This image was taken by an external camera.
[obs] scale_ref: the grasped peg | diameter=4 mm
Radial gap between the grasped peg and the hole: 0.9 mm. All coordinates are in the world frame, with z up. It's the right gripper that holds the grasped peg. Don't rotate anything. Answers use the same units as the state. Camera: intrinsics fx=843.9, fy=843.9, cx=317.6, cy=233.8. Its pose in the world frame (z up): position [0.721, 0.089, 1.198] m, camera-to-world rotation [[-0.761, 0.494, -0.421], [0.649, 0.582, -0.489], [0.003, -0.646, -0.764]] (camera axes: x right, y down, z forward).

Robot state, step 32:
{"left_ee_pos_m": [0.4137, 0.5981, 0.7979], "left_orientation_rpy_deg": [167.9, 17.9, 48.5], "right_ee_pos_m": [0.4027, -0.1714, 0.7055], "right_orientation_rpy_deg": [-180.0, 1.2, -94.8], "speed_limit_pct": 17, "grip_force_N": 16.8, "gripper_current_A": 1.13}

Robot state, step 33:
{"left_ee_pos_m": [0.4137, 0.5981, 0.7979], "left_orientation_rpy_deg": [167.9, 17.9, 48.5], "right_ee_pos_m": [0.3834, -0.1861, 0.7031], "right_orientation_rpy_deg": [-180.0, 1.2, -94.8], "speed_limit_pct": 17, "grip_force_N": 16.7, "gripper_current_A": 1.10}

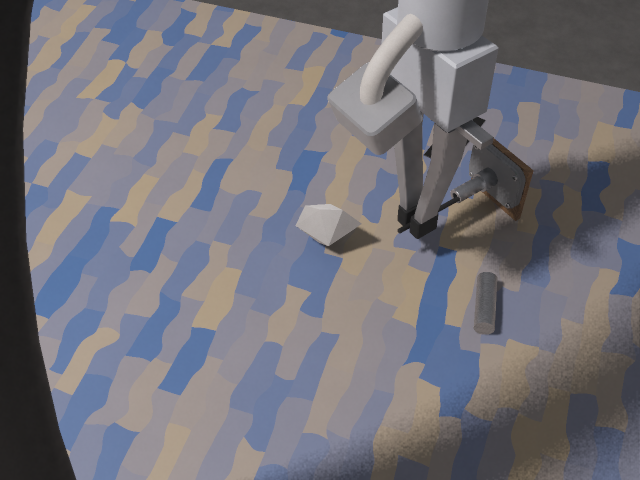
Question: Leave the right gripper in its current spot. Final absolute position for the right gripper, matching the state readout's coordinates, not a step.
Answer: [0.3834, -0.1861, 0.7031]
